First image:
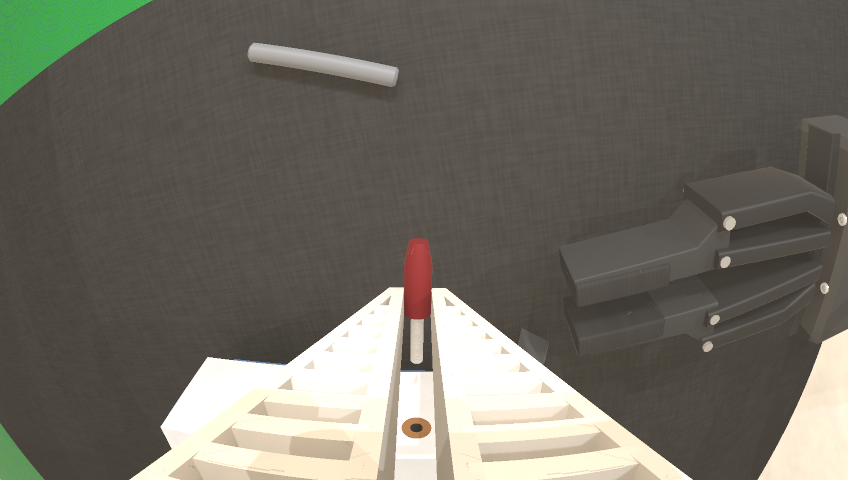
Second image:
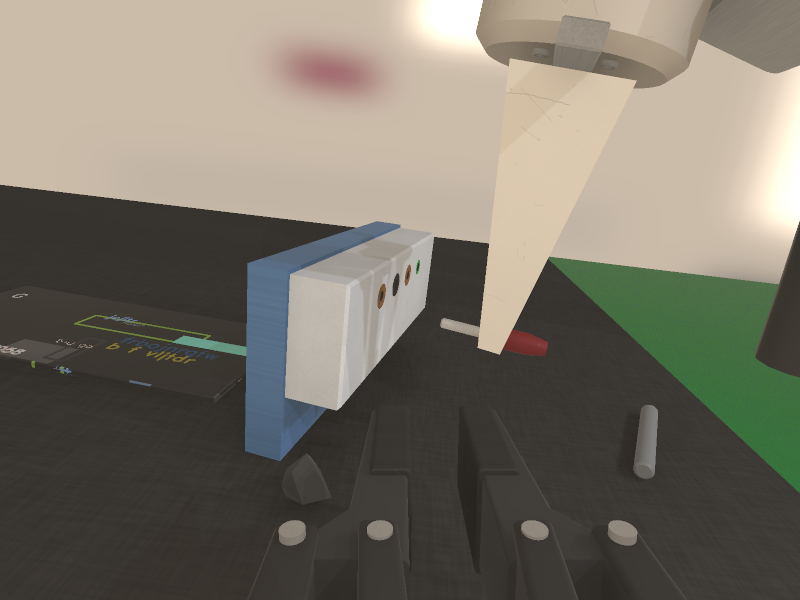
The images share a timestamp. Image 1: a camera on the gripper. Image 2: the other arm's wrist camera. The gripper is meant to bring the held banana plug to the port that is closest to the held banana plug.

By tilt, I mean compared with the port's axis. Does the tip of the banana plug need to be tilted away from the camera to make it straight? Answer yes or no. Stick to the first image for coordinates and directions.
yes

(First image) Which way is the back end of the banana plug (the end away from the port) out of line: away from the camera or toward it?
Away from the camera

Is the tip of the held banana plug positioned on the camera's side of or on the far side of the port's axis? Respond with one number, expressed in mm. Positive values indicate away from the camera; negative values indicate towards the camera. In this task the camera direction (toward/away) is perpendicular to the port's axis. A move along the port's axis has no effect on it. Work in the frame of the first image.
6

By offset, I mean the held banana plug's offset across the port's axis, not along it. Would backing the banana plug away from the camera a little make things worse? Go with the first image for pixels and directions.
Yes
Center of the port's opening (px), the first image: (416, 427)
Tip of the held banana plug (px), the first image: (416, 361)
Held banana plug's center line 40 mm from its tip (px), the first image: (418, 244)
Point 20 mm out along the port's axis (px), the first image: (417, 386)
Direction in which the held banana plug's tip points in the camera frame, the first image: [-0.02, 0.95, 0.30]
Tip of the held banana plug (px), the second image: (441, 322)
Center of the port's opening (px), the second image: (381, 296)
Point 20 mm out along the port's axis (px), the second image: (429, 305)
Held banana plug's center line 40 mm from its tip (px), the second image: (543, 348)
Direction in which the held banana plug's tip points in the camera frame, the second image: [-0.95, -0.24, 0.22]
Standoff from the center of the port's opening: 25 mm
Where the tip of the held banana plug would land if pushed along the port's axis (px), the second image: (380, 310)
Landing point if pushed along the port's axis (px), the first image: (415, 415)
